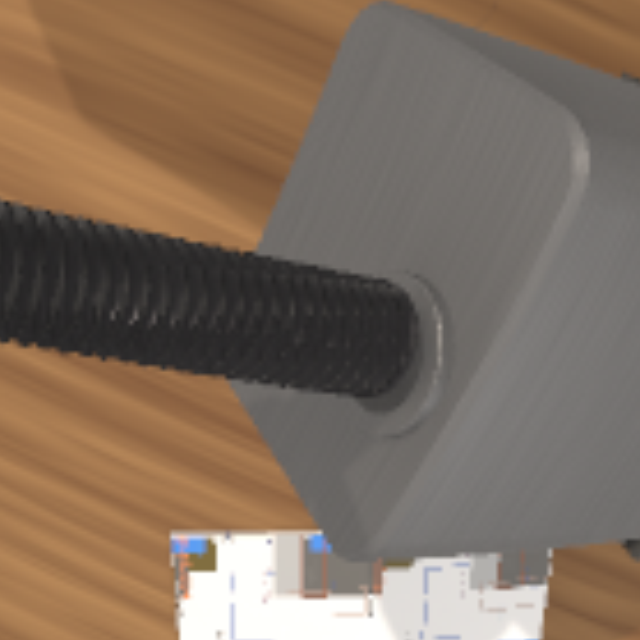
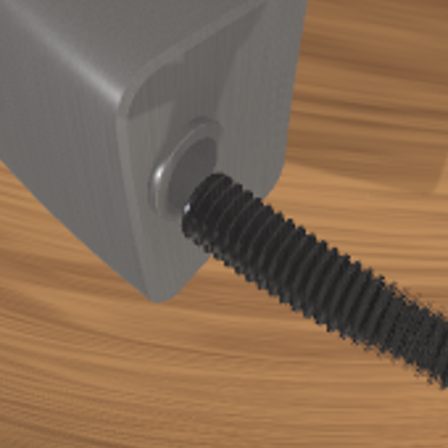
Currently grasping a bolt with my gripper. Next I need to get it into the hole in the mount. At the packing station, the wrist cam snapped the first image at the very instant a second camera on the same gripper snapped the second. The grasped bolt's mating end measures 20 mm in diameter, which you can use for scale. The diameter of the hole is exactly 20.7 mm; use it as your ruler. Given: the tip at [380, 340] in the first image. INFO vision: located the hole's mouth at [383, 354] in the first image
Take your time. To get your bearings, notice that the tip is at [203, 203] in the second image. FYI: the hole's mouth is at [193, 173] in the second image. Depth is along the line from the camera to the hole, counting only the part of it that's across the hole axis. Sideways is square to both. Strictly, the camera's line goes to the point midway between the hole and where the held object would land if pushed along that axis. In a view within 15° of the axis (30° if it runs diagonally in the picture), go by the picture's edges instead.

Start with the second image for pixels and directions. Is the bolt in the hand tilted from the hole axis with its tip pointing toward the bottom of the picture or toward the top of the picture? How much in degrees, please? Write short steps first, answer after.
Tip at [203, 203]
50 mm back along its center line: [375, 313]
If it were straight, that would be at [376, 309]
The difference has a component of 4.5 px toward the bottom of the picture
At about 4.05 px/mm, that's 4.5 / 4.05 = 1.1 mm
Its back end leans asin(1.1 / 50) = 1° that way, so its tip points toward the top of the picture
Answer: 1° up

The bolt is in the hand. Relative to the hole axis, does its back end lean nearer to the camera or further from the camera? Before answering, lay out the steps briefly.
If it were straight, the bolt would be seen about 66° from end-on
It's seen about 68° from end-on
Its back end leans 68 - 66 = 2° further from the camera, so its tip points nearer to the camera
Answer: further
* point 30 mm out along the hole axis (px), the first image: [243, 340]
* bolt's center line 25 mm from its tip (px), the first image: [263, 320]
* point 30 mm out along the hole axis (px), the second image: [289, 237]
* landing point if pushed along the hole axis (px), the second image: [187, 191]
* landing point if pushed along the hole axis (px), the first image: [403, 342]

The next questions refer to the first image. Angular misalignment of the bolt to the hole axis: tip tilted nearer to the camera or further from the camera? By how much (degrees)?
1° further
